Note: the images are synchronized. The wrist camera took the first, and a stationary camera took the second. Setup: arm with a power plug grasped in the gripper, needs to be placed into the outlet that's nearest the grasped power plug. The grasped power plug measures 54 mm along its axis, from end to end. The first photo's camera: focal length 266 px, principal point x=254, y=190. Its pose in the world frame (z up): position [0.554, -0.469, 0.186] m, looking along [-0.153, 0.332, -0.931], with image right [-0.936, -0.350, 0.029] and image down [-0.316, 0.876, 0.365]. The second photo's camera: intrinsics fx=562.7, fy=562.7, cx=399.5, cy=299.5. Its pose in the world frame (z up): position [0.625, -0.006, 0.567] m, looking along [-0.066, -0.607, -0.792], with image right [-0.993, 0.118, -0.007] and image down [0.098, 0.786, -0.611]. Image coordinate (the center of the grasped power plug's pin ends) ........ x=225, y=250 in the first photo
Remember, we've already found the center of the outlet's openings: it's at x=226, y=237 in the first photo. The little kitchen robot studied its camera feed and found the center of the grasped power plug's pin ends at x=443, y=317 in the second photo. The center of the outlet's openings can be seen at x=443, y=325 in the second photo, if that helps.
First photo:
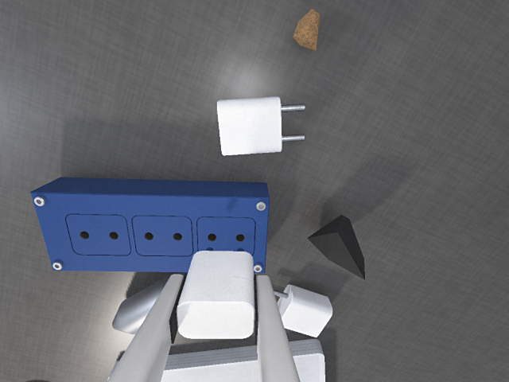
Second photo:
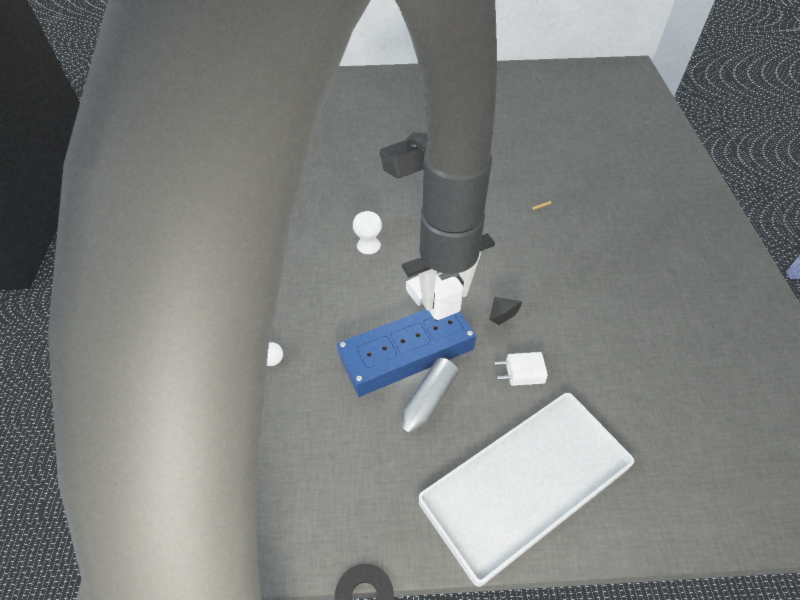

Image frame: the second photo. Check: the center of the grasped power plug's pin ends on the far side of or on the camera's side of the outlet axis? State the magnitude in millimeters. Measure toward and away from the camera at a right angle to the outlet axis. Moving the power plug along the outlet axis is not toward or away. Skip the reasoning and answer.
0 mm
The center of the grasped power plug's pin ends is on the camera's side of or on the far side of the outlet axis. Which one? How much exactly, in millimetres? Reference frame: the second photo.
0 mm
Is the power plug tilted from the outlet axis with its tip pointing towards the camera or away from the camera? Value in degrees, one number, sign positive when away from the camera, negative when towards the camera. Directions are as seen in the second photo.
0
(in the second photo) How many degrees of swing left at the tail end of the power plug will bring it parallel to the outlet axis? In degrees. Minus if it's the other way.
0
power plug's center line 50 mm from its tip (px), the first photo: x=216, y=313
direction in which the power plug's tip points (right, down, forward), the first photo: [-0.03, -0.36, 0.93]
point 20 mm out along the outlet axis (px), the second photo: x=443, y=315
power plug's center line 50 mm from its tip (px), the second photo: x=446, y=290
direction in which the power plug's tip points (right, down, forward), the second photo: [0.01, 0.61, 0.79]
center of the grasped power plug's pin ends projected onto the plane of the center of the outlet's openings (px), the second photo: x=443, y=324
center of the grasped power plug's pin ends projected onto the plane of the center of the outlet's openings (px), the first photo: x=226, y=237
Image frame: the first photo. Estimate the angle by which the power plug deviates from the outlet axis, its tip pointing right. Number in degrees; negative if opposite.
0
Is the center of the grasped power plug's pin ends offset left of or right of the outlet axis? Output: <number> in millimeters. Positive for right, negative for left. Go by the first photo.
0
